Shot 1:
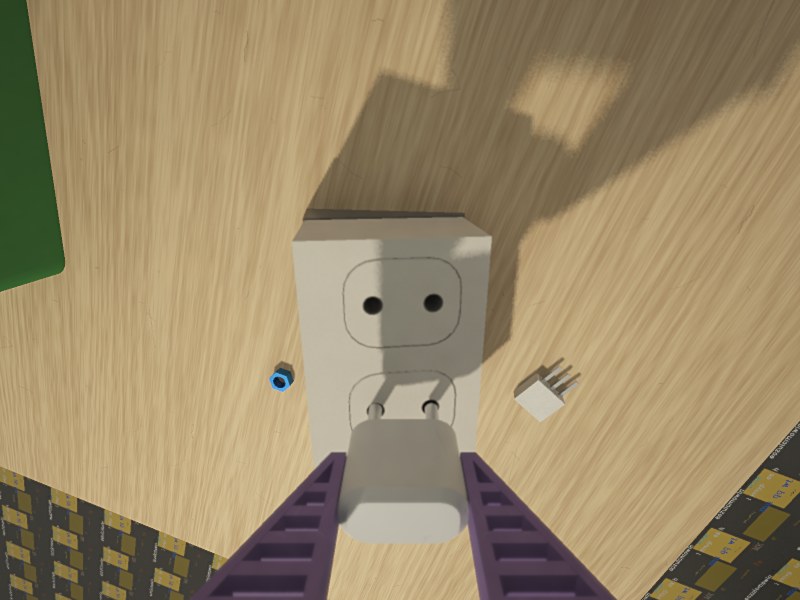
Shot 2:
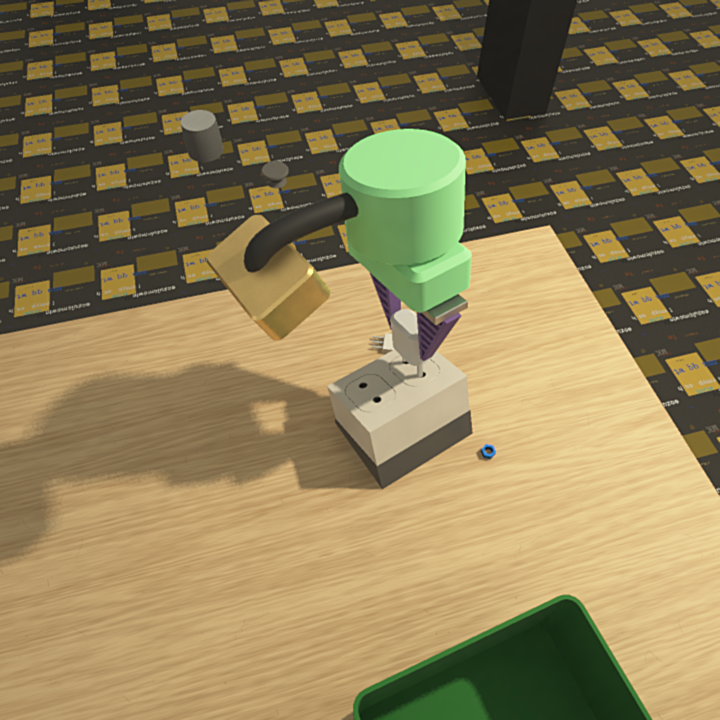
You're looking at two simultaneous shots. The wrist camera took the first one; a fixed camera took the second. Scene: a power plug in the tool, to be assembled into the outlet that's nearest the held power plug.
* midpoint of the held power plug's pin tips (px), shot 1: (403, 408)
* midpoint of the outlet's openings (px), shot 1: (403, 409)
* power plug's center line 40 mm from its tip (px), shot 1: (403, 502)
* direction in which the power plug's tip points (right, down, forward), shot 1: [0.00, -0.36, 0.93]
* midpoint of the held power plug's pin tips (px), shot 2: (412, 367)
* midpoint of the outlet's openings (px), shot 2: (414, 367)
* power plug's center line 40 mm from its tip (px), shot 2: (410, 328)
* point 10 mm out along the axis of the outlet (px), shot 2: (412, 357)
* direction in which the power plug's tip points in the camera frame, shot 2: [0.09, 0.68, 0.73]
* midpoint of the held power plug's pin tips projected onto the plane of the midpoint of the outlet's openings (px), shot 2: (412, 368)
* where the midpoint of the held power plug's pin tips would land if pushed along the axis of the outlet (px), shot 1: (402, 405)
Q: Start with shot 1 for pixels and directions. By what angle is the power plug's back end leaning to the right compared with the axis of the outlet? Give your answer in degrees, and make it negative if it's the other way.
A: -7
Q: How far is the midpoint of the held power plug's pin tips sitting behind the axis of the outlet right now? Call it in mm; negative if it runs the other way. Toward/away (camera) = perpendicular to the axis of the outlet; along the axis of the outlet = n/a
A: -1.4
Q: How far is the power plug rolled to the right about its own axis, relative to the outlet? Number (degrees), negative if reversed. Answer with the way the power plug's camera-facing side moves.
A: 0
